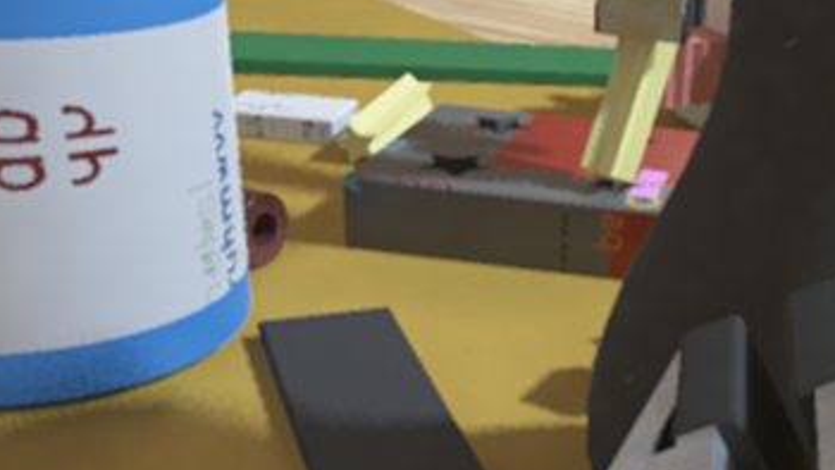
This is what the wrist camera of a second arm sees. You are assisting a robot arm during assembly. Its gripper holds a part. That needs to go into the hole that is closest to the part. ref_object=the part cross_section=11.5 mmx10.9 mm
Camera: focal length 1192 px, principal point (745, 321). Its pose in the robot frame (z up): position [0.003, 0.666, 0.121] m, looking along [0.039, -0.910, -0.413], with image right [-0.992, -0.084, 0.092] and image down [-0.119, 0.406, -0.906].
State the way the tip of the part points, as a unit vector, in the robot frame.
[0.21, 0.29, -0.93]
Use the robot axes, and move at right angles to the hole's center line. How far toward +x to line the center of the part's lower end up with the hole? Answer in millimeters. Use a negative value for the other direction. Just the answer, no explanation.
-1
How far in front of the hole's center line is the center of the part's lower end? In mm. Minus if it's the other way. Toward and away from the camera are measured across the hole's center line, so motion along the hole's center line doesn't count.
5
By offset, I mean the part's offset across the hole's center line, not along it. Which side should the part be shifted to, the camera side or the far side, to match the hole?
The far side, 5 mm.
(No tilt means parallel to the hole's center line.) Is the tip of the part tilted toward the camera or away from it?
toward
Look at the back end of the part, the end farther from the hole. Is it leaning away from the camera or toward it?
Away
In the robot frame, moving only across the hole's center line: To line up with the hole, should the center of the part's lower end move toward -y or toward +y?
-y
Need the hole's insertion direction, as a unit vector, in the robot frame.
[0.00, 0.00, -1.00]
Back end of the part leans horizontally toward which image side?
Right
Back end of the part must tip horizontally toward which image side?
Left
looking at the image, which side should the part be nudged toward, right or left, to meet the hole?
right
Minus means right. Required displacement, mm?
-2 mm
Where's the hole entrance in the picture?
(615, 183)
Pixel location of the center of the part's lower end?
(604, 176)
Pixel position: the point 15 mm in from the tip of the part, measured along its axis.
(626, 107)
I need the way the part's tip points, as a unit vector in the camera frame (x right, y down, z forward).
[-0.32, 0.94, 0.13]
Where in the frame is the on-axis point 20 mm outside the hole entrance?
(619, 91)
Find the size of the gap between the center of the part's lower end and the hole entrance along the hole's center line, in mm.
3
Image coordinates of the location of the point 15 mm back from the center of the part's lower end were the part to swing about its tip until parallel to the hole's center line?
(607, 105)
